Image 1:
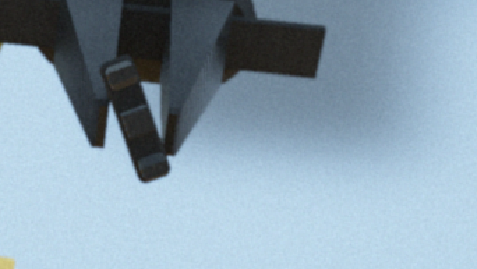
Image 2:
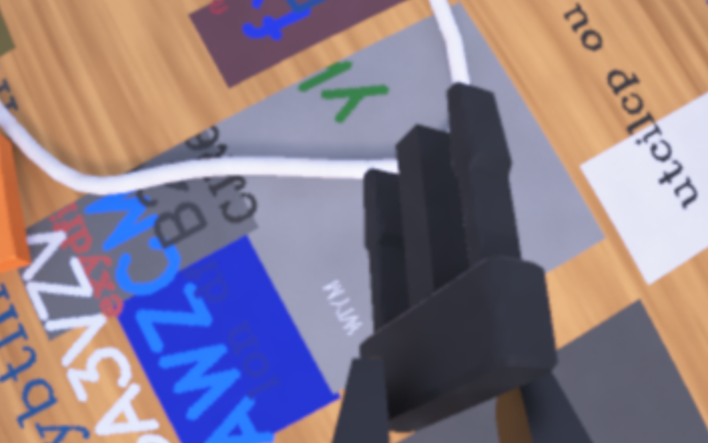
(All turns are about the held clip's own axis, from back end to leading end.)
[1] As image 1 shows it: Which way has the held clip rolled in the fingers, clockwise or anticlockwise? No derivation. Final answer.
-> Anticlockwise
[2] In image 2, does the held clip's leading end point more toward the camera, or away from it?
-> Away
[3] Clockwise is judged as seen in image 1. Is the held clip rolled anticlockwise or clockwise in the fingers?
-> Anticlockwise
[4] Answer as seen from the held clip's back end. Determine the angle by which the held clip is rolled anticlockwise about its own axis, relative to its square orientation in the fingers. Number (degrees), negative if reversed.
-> -27
